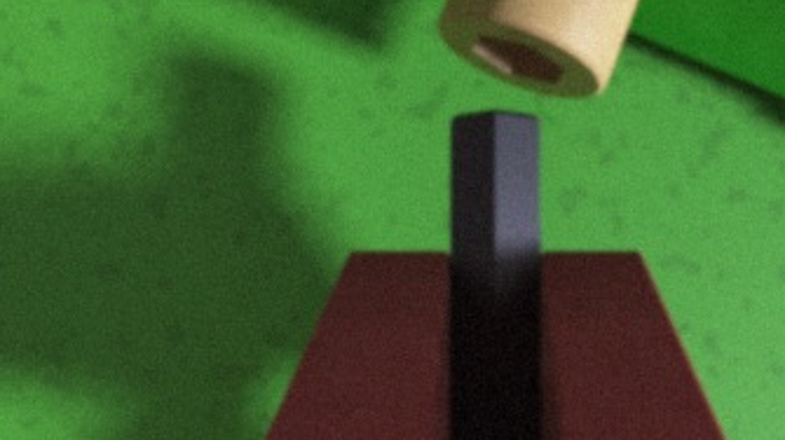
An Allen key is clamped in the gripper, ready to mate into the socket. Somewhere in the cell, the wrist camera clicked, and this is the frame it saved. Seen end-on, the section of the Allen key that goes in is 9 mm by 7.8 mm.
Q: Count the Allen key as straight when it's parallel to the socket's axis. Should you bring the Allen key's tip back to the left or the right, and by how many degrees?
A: The right, 21°
